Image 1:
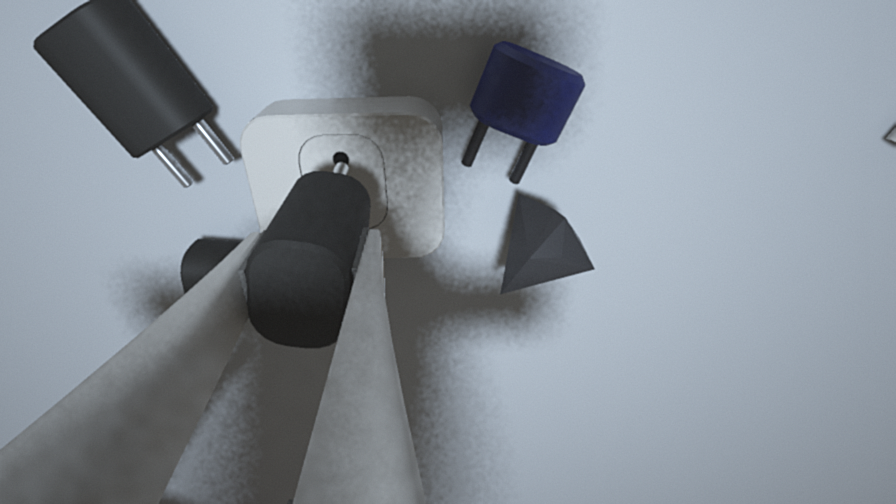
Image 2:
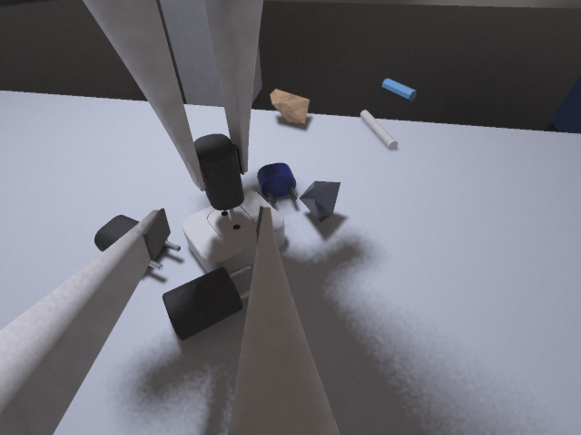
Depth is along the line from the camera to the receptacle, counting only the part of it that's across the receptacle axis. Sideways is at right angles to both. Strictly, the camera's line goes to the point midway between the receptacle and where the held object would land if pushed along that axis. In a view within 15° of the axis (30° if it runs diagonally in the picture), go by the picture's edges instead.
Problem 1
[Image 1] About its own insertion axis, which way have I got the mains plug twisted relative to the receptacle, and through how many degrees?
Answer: Clockwise, through 10 degrees.

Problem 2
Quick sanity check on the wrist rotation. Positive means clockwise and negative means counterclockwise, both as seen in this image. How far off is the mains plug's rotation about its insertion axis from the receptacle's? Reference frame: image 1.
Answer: 10°

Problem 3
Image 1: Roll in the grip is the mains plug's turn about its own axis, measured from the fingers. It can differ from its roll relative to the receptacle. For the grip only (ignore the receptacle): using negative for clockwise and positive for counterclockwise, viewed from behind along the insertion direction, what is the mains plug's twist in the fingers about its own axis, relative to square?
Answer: -10°

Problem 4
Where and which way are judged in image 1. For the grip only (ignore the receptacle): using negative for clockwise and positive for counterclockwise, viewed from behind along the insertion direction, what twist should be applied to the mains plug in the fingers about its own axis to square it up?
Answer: 10°
